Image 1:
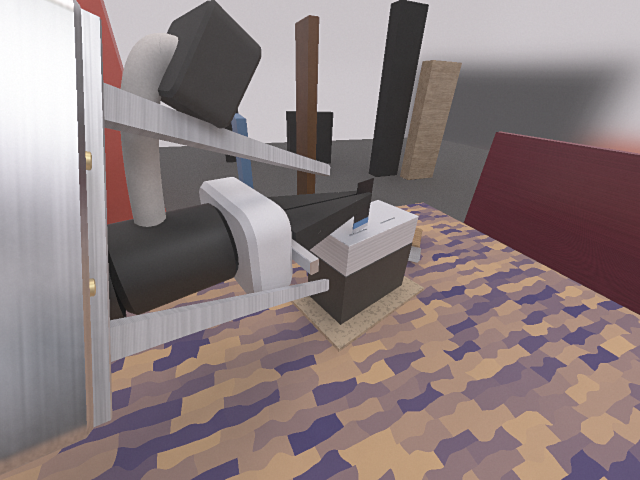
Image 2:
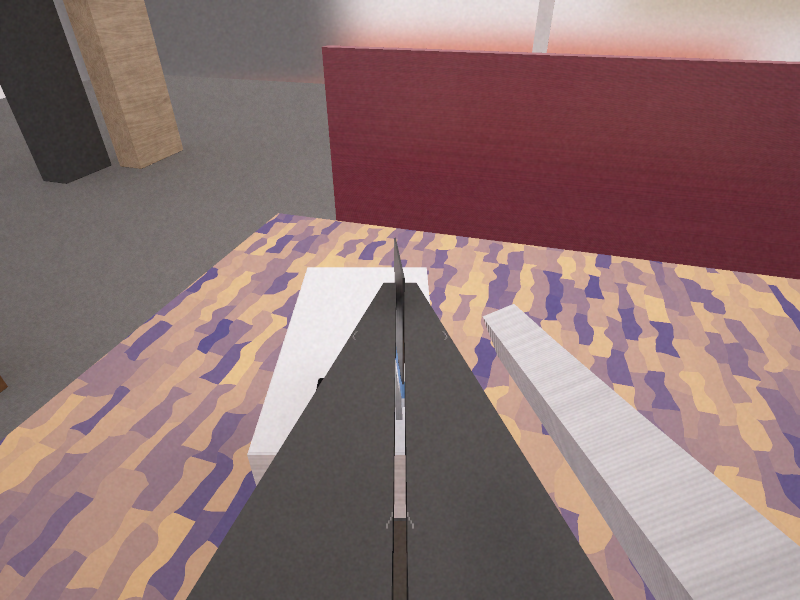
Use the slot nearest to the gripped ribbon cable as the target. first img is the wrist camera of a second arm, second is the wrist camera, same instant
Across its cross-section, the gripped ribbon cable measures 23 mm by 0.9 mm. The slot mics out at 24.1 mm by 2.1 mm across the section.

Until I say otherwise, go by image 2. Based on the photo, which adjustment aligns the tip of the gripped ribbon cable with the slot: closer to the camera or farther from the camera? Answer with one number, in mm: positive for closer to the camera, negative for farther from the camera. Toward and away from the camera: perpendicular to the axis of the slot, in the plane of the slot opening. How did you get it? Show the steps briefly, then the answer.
Image 2: bottom at (399, 381), slot at (399, 391)
Image 1: bottom at (359, 229), slot at (358, 232)
Let g be the gap along the axis, d the offset away from image 2's camera, and s the offset to the right in image 2
s ≈ 0.0 mm
In image 2 it looks 3.2 mm out along the axis: 0.7 g + 0.72 d = 3.2
In image 1 it looks 1.4 mm across the axis (right is positive): 0.65 d + 0.76 s = 1.4
Solving: g = 2.4 mm, d = 2.2 mm
Answer: 2.2
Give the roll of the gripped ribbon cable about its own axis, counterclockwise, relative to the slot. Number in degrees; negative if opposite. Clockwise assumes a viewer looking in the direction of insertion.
6
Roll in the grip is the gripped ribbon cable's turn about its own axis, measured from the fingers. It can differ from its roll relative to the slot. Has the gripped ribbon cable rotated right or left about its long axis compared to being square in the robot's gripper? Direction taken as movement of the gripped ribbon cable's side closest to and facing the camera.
Right
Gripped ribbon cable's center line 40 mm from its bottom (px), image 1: (365, 189)
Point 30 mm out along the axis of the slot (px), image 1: (361, 203)
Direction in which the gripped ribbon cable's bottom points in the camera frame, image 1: [-0.03, 0.86, 0.51]
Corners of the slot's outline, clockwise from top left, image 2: (396, 366), (402, 366), (402, 419), (395, 419)
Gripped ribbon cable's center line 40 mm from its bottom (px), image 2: (399, 281)
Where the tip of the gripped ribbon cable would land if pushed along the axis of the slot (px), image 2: (399, 386)
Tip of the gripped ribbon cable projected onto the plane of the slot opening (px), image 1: (359, 231)
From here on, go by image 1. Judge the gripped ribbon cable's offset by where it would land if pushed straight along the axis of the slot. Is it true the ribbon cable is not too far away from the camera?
No
